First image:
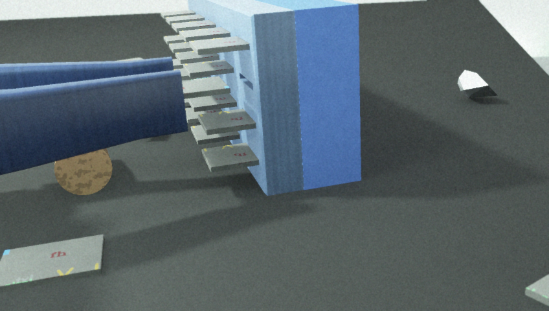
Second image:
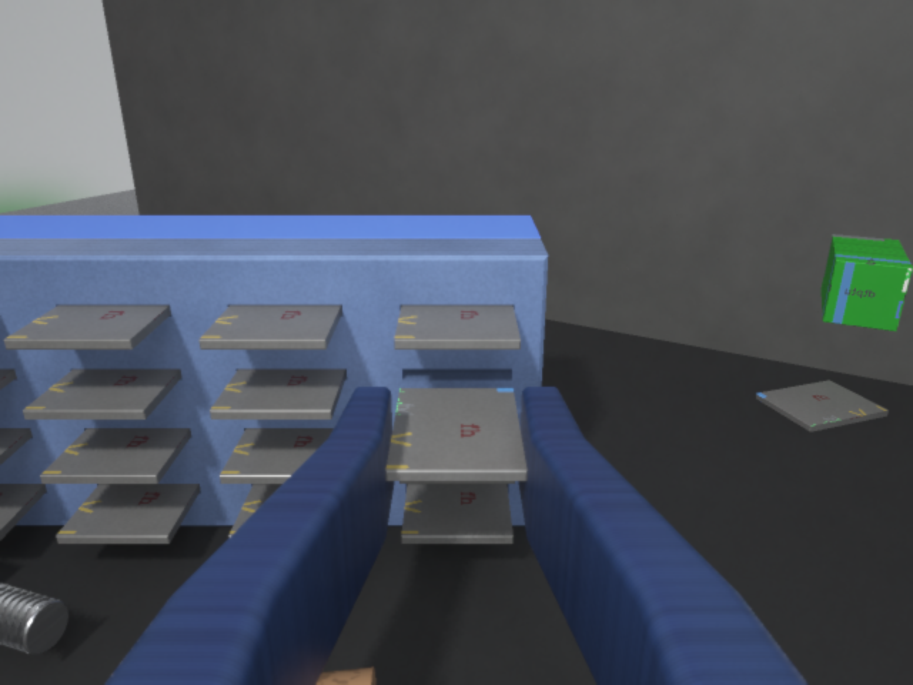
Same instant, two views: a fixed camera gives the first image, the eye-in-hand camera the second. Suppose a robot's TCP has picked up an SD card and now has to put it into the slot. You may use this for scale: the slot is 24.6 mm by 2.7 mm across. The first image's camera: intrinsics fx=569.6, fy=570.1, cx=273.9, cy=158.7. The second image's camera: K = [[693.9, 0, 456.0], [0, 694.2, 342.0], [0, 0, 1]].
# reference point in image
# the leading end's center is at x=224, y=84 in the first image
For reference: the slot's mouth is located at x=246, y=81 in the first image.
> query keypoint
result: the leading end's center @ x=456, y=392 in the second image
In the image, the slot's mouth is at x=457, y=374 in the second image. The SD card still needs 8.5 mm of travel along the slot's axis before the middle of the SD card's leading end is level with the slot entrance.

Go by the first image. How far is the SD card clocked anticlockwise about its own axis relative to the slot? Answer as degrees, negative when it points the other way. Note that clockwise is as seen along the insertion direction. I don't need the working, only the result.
0.0
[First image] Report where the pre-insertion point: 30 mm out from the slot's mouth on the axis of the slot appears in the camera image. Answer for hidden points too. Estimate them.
x=169, y=90
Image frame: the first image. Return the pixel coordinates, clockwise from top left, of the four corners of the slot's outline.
x=239, y=72, x=252, y=83, x=253, y=90, x=239, y=78
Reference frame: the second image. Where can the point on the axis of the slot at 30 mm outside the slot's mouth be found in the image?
x=457, y=443
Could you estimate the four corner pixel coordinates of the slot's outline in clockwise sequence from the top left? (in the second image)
x=402, y=368, x=512, y=368, x=512, y=379, x=402, y=379
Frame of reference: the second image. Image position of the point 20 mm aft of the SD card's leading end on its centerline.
x=456, y=440
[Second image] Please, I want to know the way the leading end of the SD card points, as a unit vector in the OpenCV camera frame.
[0.00, -0.38, 0.93]
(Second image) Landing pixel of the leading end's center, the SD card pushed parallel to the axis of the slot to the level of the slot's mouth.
x=456, y=375
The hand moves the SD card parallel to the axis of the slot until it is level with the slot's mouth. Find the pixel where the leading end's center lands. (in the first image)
x=246, y=81
